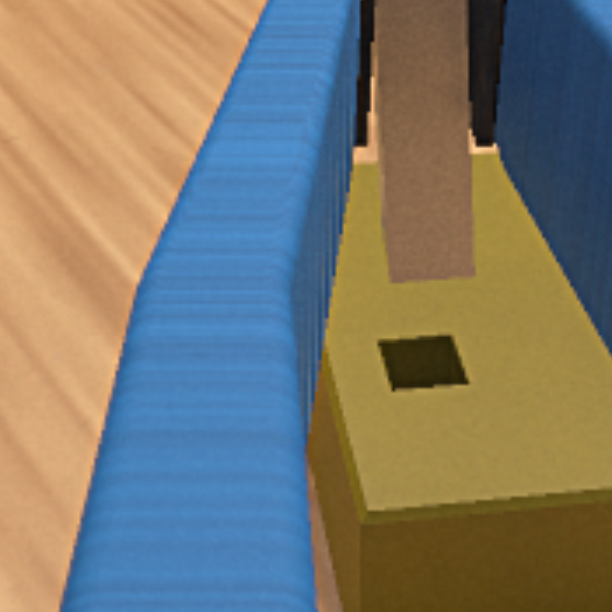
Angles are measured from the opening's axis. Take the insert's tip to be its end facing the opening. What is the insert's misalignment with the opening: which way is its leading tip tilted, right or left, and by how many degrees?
Right, 3 degrees
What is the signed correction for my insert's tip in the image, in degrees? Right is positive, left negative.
-3°
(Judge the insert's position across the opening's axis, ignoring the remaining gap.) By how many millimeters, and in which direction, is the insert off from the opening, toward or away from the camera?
12.7 mm toward the camera
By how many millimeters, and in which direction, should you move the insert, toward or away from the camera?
12.7 mm away from the camera
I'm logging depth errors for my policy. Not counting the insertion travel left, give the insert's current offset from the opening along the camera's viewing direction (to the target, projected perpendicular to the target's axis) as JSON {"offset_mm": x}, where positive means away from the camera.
{"offset_mm": -12.7}
